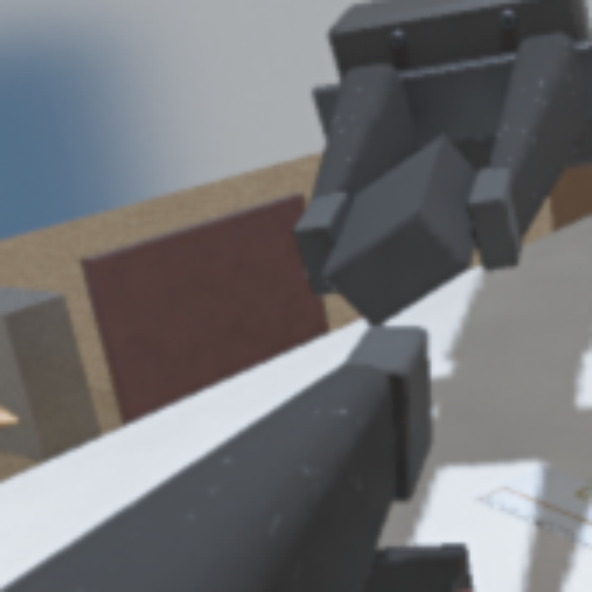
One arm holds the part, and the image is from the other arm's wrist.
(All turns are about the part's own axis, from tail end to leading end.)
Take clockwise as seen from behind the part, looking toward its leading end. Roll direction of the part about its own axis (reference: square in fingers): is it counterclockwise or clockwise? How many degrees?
Clockwise, 25°
